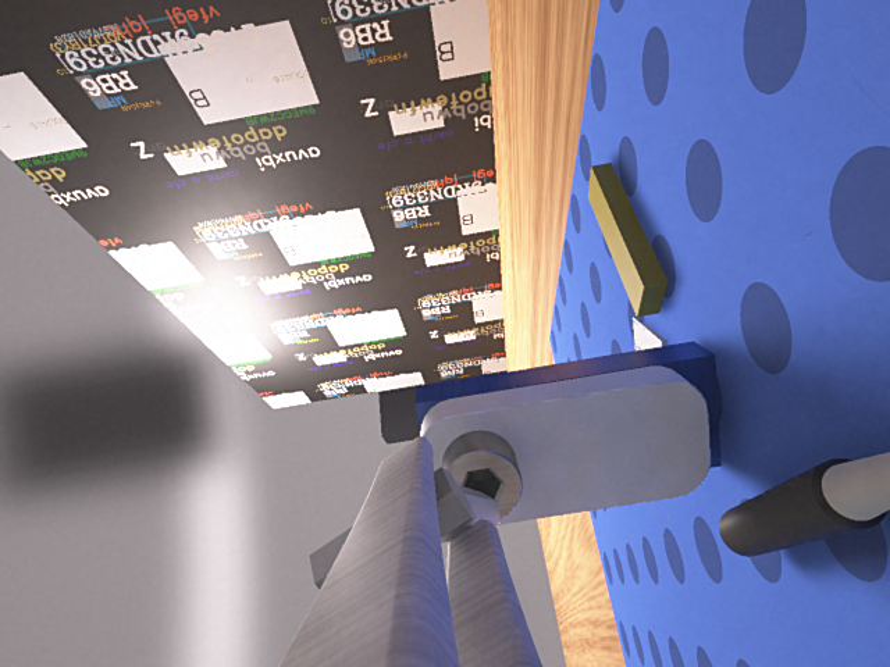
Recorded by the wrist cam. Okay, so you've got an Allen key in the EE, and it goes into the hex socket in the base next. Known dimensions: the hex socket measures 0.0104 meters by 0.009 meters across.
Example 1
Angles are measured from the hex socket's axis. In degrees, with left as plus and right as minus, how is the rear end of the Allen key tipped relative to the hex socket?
+8°
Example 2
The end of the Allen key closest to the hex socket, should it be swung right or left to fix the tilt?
It should be swung left.
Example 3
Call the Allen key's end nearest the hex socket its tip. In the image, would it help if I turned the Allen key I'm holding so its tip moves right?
No
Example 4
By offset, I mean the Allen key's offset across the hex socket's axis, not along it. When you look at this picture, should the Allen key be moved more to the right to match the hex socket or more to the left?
right
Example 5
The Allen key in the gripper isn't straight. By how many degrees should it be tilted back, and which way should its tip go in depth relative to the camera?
34°, tip toward the camera
